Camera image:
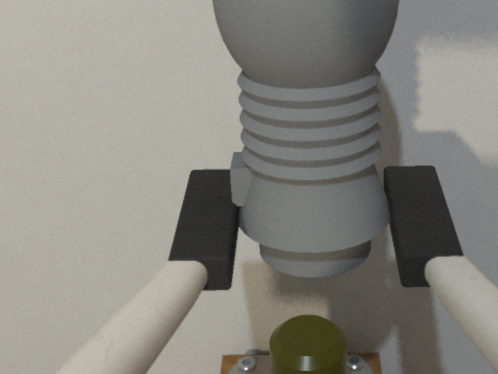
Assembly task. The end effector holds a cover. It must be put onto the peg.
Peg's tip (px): [307, 334]
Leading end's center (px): [315, 247]
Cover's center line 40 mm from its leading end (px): [308, 61]
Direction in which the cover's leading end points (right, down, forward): [0.04, 0.97, 0.25]
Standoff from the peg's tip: 22.2 mm
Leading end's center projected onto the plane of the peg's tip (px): [316, 335]
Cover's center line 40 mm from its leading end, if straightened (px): [312, 68]
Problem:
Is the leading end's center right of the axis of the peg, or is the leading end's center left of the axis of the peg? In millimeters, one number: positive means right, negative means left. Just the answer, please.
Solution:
1.9
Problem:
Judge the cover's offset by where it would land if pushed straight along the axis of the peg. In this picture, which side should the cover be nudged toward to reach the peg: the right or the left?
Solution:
It should be nudged toward the left.
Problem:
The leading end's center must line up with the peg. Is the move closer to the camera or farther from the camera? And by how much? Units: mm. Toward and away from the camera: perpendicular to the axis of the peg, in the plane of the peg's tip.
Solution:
Farther, 0.2 mm
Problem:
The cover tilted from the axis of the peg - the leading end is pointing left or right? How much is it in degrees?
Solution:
Right, 1.1°
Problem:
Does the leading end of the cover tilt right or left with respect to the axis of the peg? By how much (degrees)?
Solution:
Right, 1.1°
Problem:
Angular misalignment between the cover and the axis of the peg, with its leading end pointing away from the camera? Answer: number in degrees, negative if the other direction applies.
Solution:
-5.2
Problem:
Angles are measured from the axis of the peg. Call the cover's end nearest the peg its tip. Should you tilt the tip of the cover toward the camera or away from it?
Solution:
away
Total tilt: 5.3°
